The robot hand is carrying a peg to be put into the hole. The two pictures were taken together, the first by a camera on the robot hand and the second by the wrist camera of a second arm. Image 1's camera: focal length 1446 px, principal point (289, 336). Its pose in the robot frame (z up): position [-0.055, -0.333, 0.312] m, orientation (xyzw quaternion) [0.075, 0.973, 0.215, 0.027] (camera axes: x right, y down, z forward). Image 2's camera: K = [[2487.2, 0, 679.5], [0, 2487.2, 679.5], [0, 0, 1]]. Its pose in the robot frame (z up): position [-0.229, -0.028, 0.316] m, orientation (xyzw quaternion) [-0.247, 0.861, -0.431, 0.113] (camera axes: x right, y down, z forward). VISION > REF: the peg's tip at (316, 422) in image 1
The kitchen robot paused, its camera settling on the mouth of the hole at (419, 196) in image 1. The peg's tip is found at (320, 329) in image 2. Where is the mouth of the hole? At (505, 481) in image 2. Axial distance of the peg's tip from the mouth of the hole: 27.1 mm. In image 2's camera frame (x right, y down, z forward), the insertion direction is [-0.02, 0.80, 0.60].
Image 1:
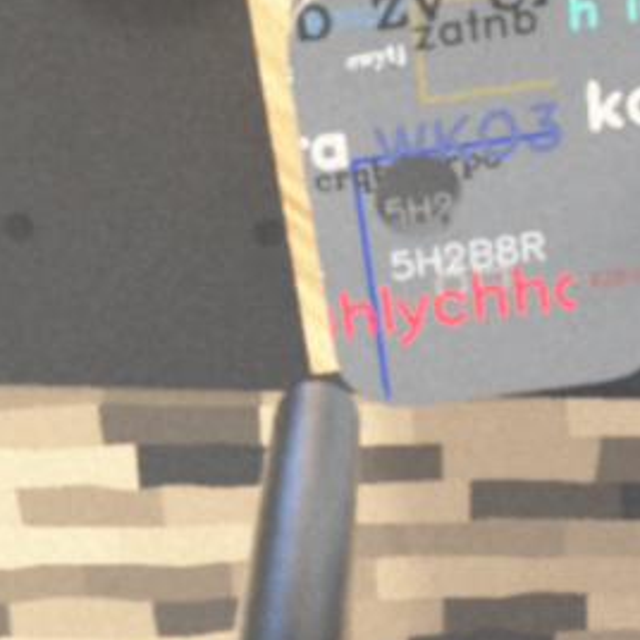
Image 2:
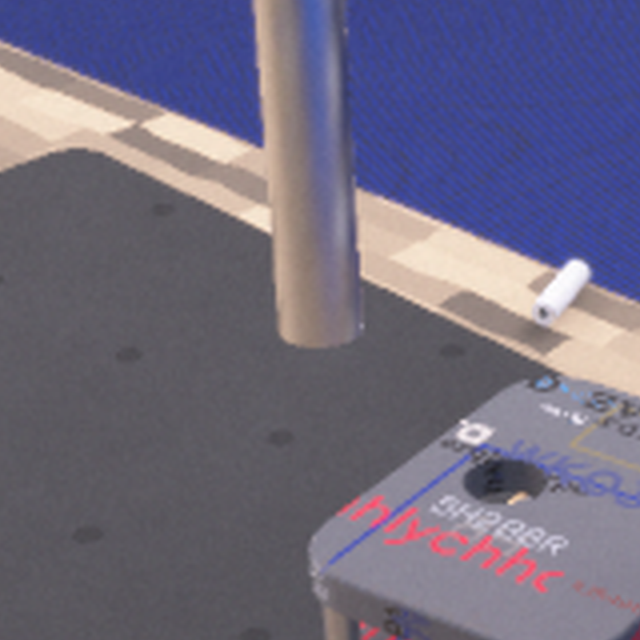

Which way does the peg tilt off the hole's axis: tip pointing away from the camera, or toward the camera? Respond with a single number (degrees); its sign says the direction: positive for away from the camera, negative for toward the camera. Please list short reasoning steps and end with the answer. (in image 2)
If it were straight, the peg would be seen about 61° from end-on
It's seen about 65° from end-on
Its rear end leans 65 - 61 = 4° away from the camera, so its tip points toward the camera
Answer: -4
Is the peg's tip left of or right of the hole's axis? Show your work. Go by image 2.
Tip at (320, 329), hole at (505, 481)
Gap along the axis ≈ 27.1 mm
Pushed straight in, it lands at (334, 503)
Its miss has a component of 172.0 px left
Scale that way ≈ 7.27 px/mm
Offset = 172.0 / 7.27 = 23.7 mm
Answer: Left
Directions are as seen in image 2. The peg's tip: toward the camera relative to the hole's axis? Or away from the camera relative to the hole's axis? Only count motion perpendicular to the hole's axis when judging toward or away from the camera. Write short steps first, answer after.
Image 2: tip at (320, 329), hole at (505, 481)
Image 1: tip at (316, 422), hole at (419, 196)
Let g be the gap along the axis, d the offset away from image 2's camera, and s the offset to the right in image 2
s ≈ -23.7 mm
In image 2 it looks 20.3 mm out along the axis: 0.84 g + 0.54 d + 0.02 s = 20.3
In image 1 it looks 24.8 mm out along the axis: 0.34 g - 0.77 d - 0.54 s = 24.8
Solving: g = 27.1 mm, d = -3.6 mm
Answer: Toward
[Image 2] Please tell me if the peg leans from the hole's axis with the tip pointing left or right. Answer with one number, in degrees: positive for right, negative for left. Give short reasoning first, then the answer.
Tip at (320, 329)
30 mm back along its center line: (306, 108)
If it were straight, that would be at (304, 114)
The difference has a component of 2.2 px right
At about 8.16 px/mm, that's 2.2 / 8.16 = 0.3 mm
Its rear end leans asin(0.3 / 30) = 1° that way, so its tip points left
Answer: -1
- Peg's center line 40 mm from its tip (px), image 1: (297, 597)
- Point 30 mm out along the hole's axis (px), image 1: (435, 284)
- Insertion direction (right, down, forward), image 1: [0.02, -0.42, 0.91]
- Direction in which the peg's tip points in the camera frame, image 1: [0.06, -0.37, 0.93]
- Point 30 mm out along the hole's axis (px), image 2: (500, 289)
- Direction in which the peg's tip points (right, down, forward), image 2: [-0.02, 0.84, 0.55]
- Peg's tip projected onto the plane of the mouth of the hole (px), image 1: (317, 329)
